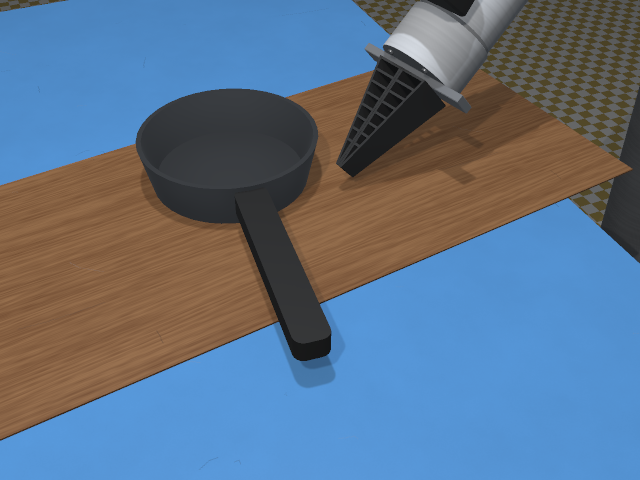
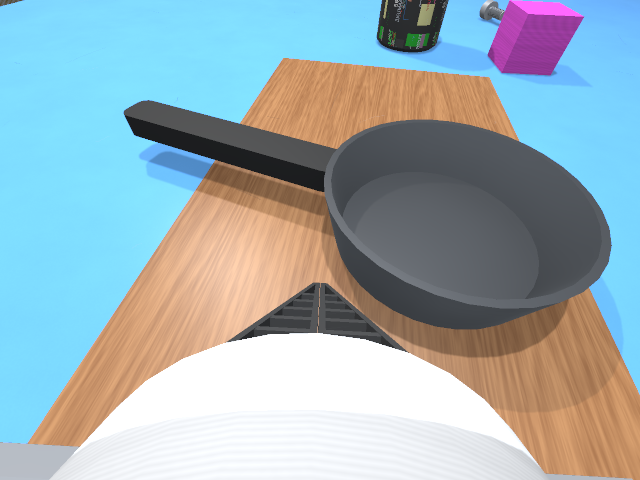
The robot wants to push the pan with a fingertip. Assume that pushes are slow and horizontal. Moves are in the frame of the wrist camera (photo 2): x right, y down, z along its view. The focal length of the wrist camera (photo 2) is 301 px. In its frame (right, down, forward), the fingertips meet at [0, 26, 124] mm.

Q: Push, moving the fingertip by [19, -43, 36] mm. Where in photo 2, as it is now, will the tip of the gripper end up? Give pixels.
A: [355, 209]

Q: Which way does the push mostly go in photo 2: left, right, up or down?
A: up

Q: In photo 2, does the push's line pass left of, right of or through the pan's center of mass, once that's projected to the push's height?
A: Left of it

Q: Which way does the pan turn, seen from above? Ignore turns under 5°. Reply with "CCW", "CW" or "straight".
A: CW
